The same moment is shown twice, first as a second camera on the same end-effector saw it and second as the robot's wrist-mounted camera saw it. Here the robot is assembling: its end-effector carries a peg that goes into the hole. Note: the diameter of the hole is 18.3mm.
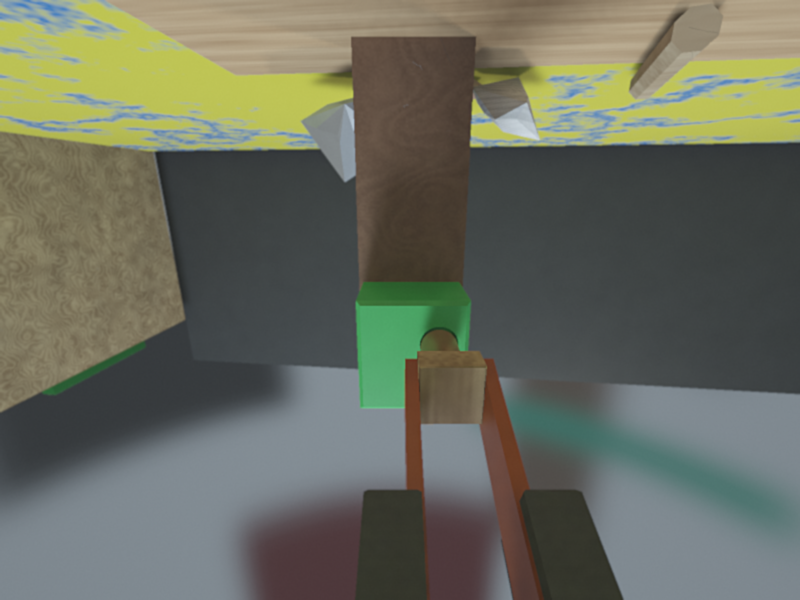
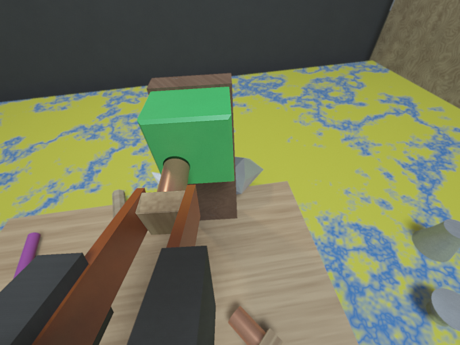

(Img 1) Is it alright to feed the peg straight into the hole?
Yes. It's lined up and straight, so slide it straight in.
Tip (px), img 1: [438, 347]
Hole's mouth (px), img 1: [439, 344]
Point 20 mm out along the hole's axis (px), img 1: [444, 364]
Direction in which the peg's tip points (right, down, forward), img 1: [0.00, -0.30, 0.96]
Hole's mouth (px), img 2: [176, 166]
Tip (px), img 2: [176, 167]
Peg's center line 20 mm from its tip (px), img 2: [171, 191]
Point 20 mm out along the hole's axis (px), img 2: [172, 189]
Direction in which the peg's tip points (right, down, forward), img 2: [-0.04, -0.73, 0.68]
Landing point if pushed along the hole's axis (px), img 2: [177, 165]
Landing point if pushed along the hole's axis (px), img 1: [438, 345]

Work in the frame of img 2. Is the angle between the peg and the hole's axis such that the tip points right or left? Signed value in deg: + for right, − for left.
0.2
